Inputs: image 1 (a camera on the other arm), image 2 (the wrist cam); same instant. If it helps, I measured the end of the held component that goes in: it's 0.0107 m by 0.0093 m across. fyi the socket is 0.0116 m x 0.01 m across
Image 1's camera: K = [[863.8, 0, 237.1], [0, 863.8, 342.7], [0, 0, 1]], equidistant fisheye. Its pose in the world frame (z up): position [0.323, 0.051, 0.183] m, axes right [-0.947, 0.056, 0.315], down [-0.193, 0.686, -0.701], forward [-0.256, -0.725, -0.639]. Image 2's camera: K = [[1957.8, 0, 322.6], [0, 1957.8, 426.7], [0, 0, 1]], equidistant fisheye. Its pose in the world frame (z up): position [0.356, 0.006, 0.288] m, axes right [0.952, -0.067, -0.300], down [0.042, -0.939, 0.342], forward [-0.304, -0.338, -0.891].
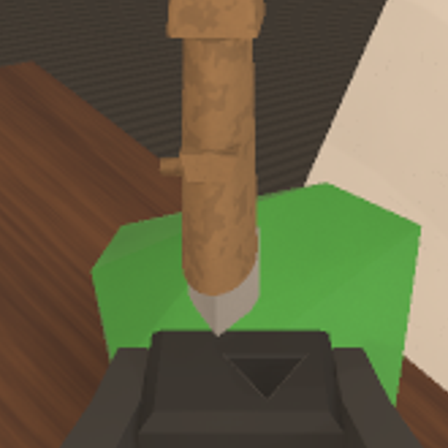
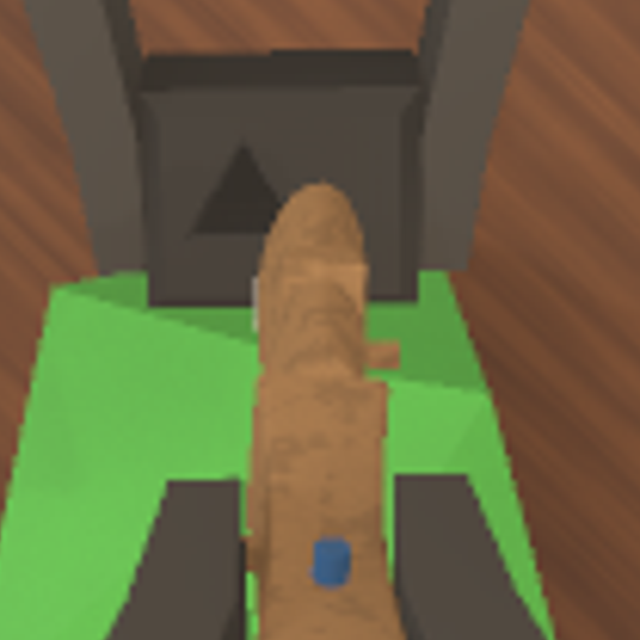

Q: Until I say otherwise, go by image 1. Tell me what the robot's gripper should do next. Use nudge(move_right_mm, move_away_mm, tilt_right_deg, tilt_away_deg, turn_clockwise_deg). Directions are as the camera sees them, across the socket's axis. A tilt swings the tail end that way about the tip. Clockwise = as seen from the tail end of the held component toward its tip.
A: nudge(6.8, -1.3, 0, 0, -6)
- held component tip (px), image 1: x=221, y=317
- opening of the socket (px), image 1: x=266, y=368
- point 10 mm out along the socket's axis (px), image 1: x=267, y=314
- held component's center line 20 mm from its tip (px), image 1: x=219, y=196
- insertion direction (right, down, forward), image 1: [0.00, 0.81, 0.58]
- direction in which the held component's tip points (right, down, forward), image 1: [0.00, 0.81, 0.58]
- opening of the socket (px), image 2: x=244, y=206
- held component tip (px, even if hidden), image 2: x=309, y=247
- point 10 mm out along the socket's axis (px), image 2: x=243, y=241
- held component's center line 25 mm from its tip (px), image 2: x=313, y=352
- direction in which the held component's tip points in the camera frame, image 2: [-0.02, -0.46, 0.89]
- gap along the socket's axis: 0.009 m
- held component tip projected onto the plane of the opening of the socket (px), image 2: x=309, y=217
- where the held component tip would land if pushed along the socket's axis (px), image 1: x=221, y=363
